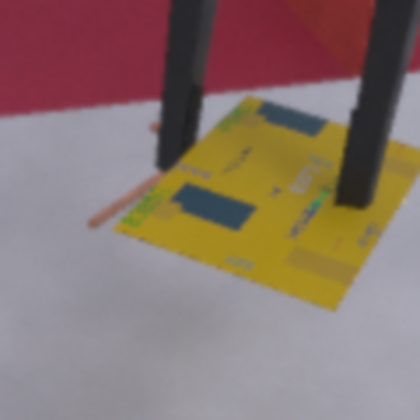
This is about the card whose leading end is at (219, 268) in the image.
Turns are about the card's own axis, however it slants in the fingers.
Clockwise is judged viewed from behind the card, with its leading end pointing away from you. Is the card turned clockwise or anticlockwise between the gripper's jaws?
Anticlockwise
